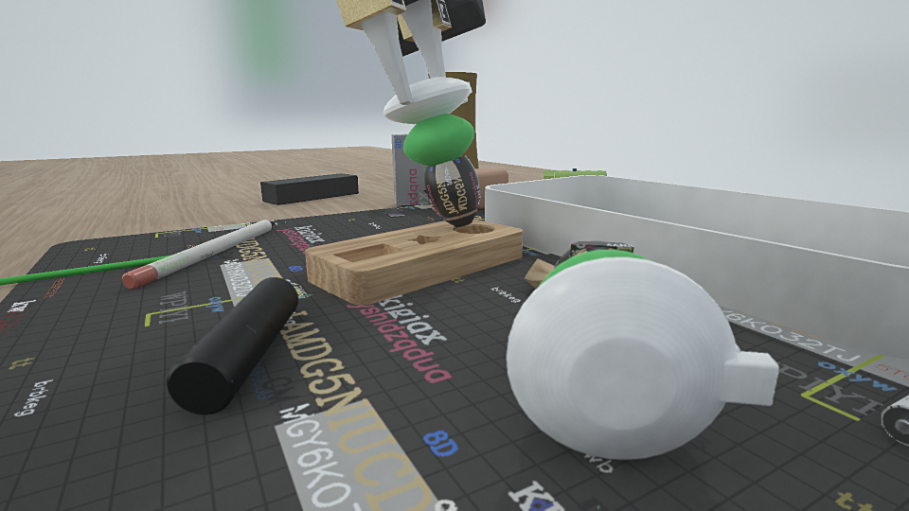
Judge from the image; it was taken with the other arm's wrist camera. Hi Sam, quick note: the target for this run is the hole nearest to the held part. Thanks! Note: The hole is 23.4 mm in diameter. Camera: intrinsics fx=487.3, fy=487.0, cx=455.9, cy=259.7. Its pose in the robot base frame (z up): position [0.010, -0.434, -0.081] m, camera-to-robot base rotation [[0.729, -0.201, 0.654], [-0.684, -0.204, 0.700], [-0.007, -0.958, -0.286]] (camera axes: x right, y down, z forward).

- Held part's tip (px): (463, 224)
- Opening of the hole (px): (473, 228)
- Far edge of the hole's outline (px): (473, 224)
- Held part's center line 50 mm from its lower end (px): (439, 142)
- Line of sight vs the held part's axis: 80.7 deg
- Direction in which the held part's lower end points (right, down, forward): [0.29, 0.93, 0.22]
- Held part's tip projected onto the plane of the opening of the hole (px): (463, 228)
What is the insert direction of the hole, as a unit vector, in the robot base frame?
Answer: [0.00, 0.00, -1.00]
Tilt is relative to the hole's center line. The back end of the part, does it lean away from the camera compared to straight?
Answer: Yes
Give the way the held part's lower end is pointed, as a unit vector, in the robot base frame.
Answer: [0.17, -0.23, -0.96]
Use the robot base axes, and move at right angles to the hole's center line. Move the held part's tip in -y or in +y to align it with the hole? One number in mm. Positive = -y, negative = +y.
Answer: +5.6
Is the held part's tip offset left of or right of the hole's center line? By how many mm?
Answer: Left, 6.0 mm
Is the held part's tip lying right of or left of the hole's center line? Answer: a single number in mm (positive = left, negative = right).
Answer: +6.0
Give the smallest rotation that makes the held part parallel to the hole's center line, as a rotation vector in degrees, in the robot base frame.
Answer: [13, 10, 0]
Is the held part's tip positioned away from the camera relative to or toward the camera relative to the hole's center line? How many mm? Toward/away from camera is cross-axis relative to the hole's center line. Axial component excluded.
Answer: Can't tell exactly from this view: probably between 7.0 mm toward and 4.0 mm away. A closer look or another angle would help.
